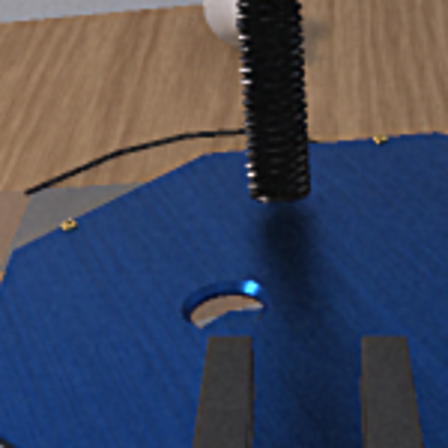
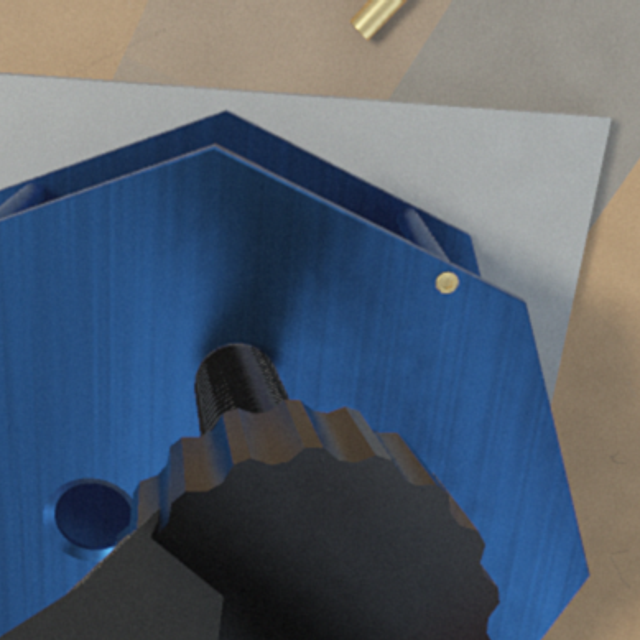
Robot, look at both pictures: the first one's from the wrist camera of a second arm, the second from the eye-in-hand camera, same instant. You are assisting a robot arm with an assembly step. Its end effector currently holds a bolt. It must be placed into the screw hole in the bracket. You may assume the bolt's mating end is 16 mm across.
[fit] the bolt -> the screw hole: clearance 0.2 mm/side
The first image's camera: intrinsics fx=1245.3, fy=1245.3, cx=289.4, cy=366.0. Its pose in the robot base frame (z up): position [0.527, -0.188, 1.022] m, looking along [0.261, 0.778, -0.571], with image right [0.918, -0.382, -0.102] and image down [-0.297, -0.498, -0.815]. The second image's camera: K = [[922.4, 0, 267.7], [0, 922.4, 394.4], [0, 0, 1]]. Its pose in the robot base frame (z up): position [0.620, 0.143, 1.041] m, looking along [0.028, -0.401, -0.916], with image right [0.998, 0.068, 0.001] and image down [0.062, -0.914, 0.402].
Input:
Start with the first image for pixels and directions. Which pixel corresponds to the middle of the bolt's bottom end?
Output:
(280, 194)
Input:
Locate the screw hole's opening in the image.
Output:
(225, 304)
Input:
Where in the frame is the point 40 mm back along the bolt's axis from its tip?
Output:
(270, 31)
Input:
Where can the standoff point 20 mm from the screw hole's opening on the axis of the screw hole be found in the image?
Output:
(213, 225)
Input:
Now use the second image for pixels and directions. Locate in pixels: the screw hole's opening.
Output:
(92, 520)
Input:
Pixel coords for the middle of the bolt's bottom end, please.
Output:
(235, 382)
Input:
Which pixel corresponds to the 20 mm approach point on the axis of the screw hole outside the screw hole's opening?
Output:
(73, 577)
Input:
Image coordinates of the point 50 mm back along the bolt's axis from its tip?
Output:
(264, 482)
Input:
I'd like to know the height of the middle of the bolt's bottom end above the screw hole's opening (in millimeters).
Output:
4 mm
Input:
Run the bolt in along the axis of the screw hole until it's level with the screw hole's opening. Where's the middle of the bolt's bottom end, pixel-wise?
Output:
(236, 374)
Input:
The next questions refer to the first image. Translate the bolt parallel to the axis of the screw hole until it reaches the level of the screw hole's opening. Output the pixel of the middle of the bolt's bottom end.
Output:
(281, 208)
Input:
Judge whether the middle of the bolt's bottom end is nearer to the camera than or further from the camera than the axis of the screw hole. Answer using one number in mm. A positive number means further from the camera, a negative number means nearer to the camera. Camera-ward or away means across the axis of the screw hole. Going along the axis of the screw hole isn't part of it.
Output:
+42
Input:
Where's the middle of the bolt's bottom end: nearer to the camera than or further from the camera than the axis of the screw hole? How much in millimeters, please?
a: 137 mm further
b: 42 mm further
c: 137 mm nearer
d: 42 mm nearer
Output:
b
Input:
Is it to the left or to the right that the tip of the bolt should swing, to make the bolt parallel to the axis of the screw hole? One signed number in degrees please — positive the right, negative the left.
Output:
+3.5
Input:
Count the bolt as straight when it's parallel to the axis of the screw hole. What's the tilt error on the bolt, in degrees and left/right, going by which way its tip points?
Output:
3.5° left
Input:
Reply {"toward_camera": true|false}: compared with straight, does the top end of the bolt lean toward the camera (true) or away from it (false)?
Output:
{"toward_camera": false}
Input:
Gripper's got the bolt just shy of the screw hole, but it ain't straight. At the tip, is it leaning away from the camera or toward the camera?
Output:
Toward
